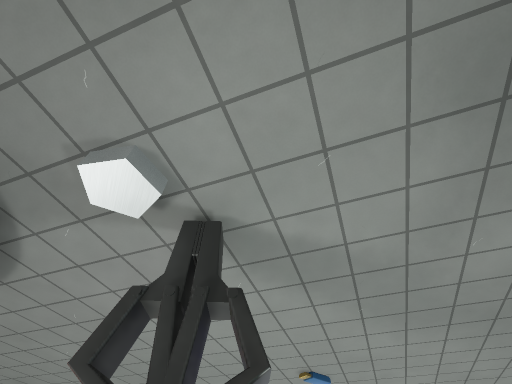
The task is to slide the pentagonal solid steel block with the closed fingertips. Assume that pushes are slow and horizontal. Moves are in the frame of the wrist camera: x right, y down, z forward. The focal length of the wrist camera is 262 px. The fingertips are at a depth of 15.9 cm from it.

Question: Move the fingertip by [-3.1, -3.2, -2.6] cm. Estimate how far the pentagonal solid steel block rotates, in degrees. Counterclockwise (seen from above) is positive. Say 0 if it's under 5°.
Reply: 36

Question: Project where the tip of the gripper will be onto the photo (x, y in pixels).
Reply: [134, 176]

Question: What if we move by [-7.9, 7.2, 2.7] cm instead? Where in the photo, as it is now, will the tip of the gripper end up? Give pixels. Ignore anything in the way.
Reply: [101, 326]

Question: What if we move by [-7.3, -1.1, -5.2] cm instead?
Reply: [0, 224]
